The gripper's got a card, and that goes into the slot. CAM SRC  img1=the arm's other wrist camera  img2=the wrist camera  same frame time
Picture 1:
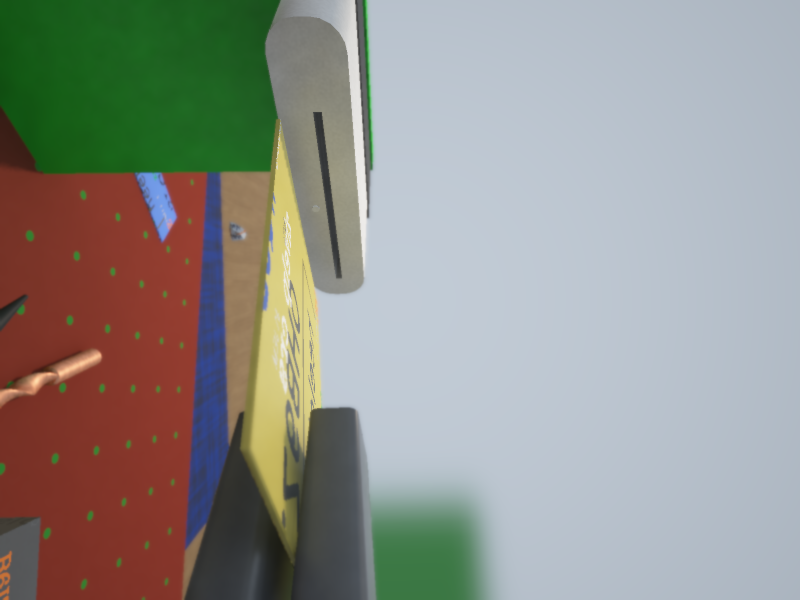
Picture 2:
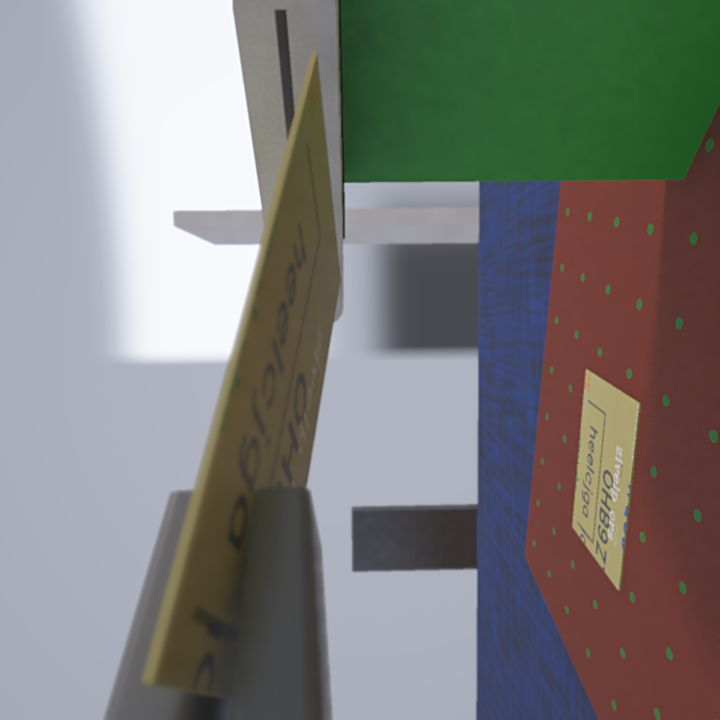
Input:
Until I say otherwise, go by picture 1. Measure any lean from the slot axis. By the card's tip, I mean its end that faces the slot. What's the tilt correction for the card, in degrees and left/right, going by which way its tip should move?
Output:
5° right
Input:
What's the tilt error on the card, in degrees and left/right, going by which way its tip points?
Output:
5° left
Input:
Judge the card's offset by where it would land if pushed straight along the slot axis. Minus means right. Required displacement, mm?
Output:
-7.2 mm
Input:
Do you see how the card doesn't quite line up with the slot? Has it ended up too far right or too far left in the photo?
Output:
It's ended up too far left.
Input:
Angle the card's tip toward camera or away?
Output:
toward
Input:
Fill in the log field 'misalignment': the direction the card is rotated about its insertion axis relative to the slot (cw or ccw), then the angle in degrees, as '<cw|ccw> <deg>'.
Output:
ccw 2
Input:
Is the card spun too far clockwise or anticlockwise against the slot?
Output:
anticlockwise
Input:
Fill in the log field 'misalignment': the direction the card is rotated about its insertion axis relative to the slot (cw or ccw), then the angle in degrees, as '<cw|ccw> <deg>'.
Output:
ccw 2
